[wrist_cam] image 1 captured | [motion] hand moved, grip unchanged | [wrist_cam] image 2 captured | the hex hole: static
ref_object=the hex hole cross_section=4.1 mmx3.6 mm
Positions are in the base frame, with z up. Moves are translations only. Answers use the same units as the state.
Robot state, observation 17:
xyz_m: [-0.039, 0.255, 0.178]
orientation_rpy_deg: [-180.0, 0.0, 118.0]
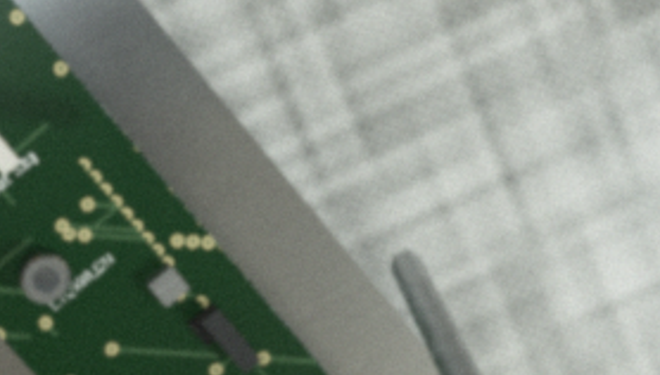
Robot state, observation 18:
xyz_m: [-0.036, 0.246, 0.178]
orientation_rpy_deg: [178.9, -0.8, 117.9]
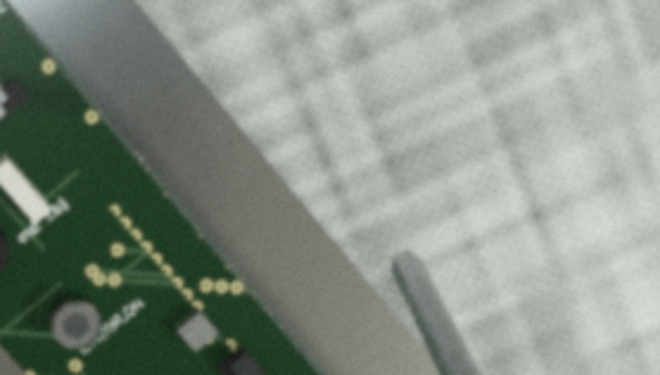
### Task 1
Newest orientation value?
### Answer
[178.9, -0.8, 117.9]
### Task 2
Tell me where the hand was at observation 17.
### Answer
[-0.039, 0.255, 0.178]
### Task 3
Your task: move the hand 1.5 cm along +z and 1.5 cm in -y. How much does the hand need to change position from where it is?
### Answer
[0.000, -0.015, 0.015]
